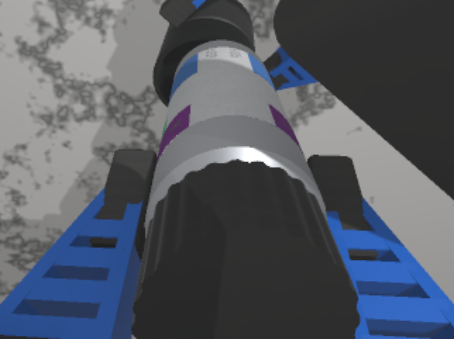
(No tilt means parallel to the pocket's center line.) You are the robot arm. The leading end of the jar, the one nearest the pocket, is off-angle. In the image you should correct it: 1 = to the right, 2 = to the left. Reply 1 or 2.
1
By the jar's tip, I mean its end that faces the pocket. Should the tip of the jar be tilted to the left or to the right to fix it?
The tip should be tilted to the right.
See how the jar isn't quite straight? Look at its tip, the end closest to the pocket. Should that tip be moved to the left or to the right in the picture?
Right
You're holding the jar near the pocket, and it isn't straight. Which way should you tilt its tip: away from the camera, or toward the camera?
toward
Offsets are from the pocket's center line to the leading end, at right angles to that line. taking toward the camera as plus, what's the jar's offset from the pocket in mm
+3 mm
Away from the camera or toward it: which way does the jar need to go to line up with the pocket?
away
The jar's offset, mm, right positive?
5 mm
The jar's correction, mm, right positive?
-5 mm
